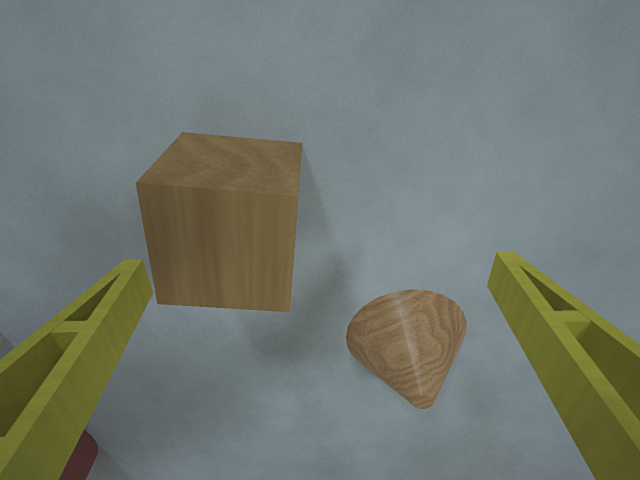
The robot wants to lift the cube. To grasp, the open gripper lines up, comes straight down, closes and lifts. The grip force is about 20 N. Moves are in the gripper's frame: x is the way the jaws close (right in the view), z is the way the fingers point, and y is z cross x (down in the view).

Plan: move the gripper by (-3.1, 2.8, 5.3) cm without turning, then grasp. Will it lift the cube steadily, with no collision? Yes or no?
Yes

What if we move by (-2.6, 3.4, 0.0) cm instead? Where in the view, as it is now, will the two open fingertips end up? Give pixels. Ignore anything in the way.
(96, 360) and (389, 354)

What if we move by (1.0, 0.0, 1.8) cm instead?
(198, 240) and (500, 234)

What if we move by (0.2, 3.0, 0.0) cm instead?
(178, 350) and (476, 343)

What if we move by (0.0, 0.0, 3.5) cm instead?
(183, 214) and (453, 209)
